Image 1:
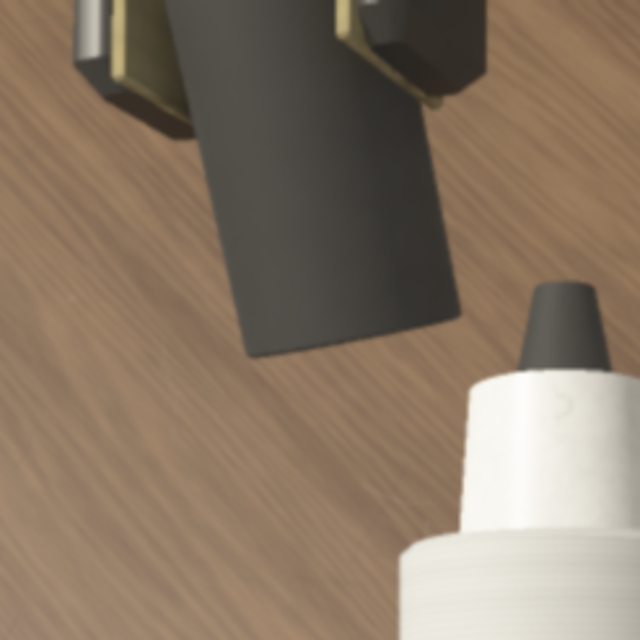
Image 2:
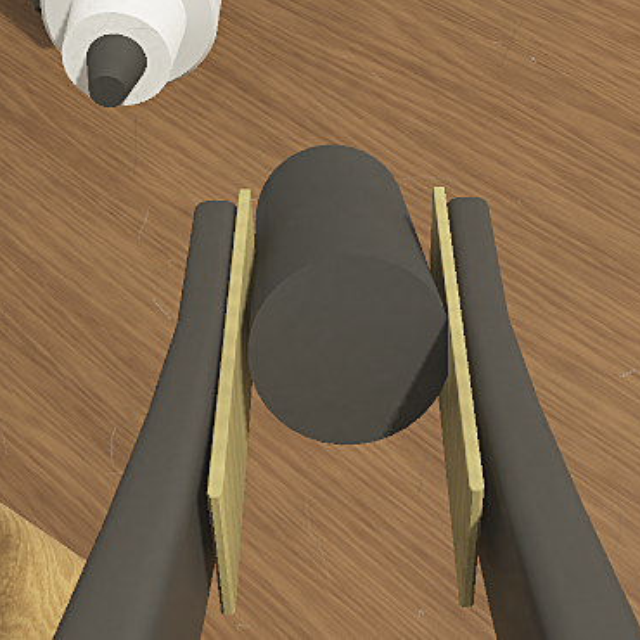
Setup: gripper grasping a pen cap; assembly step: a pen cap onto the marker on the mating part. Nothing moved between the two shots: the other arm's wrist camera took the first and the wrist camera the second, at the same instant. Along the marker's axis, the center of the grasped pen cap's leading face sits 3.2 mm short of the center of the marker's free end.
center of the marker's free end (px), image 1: (564, 289)
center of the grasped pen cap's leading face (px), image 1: (355, 338)
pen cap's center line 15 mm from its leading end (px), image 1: (314, 142)
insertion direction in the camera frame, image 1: [0.00, 1.00, -0.06]
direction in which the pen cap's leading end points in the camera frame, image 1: [0.18, 0.95, 0.25]
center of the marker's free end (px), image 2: (107, 91)
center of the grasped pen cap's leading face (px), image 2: (330, 216)
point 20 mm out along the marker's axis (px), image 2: (75, 202)
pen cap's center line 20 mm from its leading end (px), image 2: (339, 275)
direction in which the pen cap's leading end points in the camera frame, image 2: [-0.10, -0.26, 0.96]
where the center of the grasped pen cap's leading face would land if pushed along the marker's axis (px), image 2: (330, 199)
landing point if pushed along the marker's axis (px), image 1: (355, 377)
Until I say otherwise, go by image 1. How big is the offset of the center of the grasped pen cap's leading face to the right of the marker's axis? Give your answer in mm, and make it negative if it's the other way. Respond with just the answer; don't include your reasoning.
-15
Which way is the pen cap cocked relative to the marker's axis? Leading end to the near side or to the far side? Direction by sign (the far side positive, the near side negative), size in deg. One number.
18
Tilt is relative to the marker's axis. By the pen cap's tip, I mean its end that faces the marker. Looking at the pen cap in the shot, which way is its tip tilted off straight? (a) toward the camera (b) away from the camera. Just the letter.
b
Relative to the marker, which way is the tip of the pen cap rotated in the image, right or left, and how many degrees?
Right, 12 degrees
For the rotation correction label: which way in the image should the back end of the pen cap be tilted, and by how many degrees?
Right, 12°
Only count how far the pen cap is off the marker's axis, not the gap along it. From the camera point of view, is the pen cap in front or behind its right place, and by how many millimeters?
Behind, 25 mm
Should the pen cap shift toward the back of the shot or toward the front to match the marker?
Toward the front
